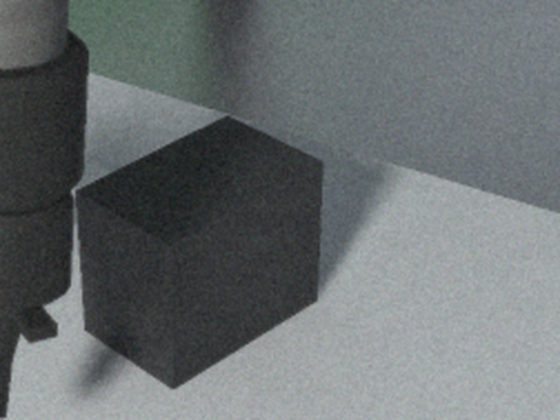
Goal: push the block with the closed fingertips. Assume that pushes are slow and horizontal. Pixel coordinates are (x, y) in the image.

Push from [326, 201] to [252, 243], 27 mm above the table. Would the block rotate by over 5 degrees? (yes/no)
no
